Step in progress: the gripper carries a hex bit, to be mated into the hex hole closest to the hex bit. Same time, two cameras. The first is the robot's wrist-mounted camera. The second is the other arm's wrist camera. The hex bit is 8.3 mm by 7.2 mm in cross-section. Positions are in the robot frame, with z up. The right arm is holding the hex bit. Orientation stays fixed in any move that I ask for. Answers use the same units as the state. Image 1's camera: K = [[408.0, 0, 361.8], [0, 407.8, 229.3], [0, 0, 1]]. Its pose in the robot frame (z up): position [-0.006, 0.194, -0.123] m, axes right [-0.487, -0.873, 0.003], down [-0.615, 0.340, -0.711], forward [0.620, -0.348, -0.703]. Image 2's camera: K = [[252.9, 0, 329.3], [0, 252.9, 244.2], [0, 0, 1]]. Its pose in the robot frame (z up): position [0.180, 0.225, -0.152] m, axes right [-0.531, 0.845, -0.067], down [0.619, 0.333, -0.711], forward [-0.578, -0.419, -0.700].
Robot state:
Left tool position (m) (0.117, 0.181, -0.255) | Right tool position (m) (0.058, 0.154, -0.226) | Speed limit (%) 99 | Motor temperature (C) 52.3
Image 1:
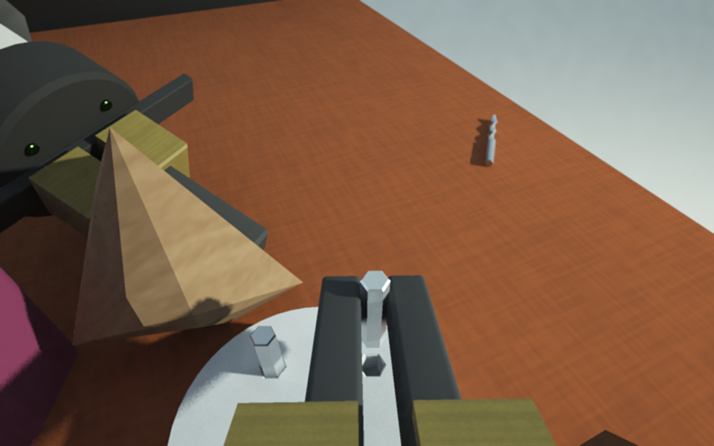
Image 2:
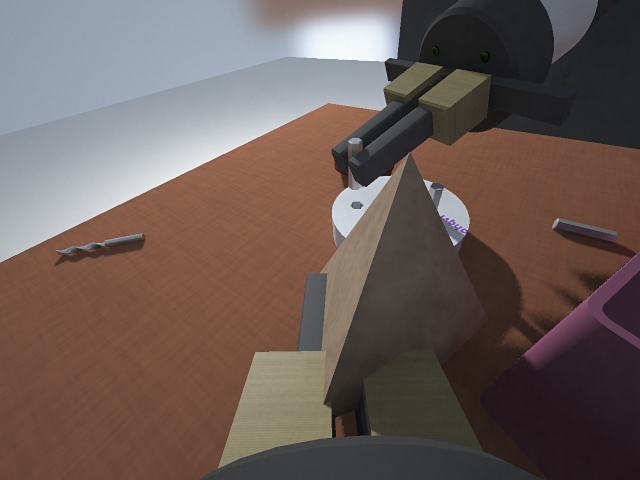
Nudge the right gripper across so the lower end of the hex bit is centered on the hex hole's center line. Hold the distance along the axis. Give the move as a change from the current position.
(-0.001, 0.001, 0.000)
